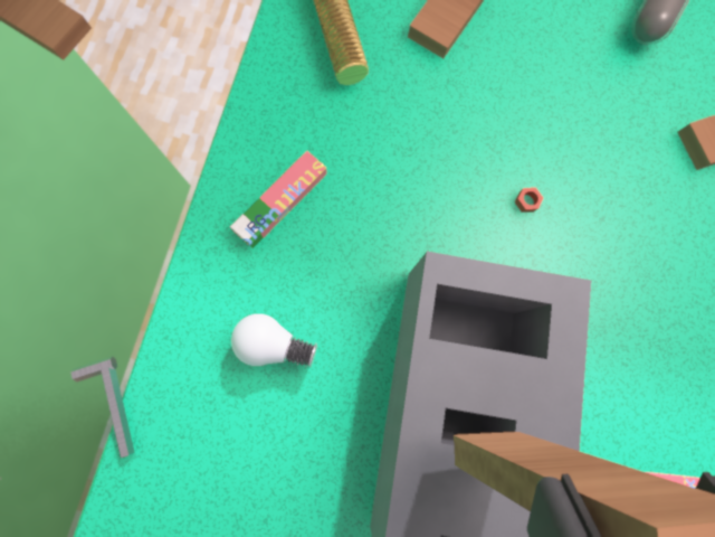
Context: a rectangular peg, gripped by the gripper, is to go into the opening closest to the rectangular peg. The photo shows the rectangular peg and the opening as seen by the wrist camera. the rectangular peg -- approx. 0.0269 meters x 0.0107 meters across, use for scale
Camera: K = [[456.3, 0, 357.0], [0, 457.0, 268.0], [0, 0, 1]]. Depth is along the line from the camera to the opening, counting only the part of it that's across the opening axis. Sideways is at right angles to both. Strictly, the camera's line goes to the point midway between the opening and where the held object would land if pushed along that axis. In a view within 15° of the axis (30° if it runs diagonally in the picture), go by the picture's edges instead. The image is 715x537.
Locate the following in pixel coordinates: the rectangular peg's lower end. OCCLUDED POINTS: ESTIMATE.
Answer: (487, 448)
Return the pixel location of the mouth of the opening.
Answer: (479, 431)
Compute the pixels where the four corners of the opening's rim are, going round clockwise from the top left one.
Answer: (445, 407), (516, 420), (513, 455), (440, 443)
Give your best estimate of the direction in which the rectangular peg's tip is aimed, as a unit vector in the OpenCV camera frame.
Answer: [-0.18, 0.18, 0.97]
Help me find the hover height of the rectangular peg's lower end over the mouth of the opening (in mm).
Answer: 17
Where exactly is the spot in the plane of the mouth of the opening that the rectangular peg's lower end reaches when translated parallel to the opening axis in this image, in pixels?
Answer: (474, 440)
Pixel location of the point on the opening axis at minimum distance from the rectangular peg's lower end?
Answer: (492, 438)
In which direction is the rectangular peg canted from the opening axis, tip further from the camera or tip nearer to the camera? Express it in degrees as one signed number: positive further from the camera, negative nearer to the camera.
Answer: -7.3
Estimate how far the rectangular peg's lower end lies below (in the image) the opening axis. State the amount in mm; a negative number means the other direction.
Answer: 4
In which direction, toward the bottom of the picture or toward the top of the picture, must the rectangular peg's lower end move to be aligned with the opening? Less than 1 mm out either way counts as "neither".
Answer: Up
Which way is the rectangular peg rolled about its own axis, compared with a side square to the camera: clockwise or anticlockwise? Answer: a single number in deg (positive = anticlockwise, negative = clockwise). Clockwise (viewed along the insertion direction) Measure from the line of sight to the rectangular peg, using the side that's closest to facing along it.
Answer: 24.4
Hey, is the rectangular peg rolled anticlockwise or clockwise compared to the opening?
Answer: Anticlockwise
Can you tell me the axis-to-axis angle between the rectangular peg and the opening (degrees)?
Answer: 8.0
